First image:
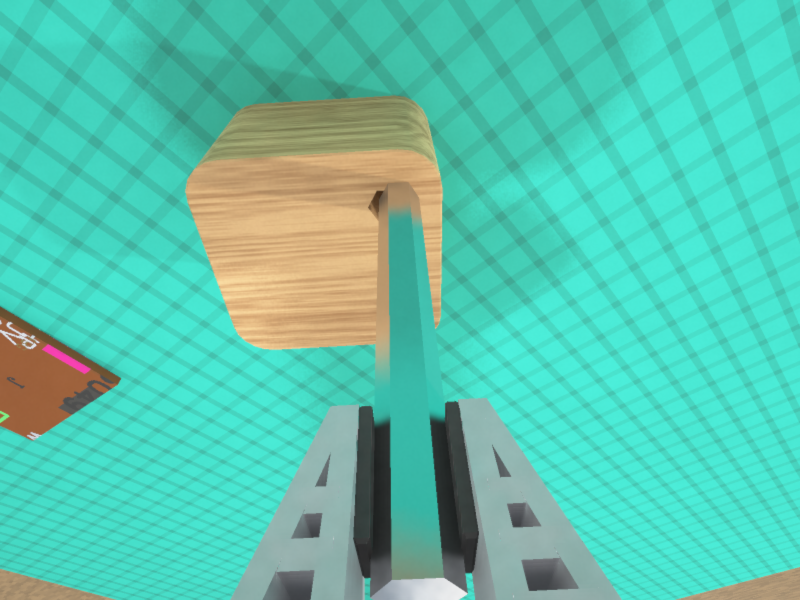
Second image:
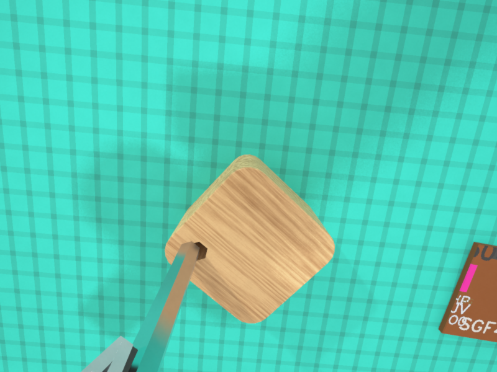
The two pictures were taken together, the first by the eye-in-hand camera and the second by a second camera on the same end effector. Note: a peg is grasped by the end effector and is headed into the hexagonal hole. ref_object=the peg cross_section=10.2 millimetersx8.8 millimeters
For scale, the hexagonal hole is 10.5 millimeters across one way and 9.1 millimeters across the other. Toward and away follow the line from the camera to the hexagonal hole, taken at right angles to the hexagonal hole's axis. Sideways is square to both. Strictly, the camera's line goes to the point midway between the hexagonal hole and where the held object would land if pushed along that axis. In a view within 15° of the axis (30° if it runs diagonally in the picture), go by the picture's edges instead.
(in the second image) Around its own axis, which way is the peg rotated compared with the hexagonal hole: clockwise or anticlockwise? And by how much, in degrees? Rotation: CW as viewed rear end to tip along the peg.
0.0°
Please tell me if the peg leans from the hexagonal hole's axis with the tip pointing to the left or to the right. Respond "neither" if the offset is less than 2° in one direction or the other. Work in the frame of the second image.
neither
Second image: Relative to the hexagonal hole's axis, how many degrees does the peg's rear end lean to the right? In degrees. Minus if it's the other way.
0.2
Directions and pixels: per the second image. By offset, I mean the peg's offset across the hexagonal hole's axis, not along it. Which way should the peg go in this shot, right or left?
It should go right.
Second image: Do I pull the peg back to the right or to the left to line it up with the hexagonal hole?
right
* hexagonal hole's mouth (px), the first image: [388, 206]
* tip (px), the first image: [399, 198]
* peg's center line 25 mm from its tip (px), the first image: [401, 253]
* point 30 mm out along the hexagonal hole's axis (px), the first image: [389, 275]
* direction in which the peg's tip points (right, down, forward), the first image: [-0.02, -0.63, 0.78]
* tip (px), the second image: [189, 250]
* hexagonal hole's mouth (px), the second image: [197, 251]
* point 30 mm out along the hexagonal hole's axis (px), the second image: [184, 287]
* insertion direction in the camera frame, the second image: [0.00, -0.24, 0.97]
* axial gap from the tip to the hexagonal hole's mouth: 0 mm
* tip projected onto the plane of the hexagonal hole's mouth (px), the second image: [189, 250]
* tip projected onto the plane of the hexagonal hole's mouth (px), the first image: [399, 198]
